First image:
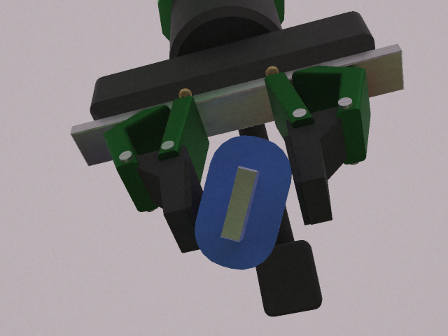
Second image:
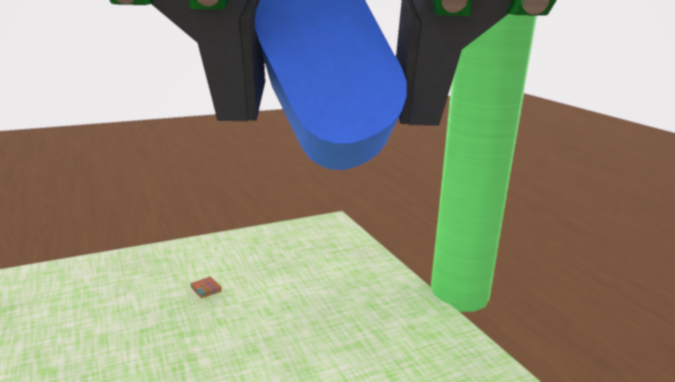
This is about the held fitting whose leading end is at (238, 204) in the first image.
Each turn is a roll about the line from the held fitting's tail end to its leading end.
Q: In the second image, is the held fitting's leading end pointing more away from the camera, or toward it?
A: Away

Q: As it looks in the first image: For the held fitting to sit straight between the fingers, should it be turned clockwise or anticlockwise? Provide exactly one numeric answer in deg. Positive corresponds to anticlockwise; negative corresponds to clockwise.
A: 27

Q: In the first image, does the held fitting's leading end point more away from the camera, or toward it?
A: Toward
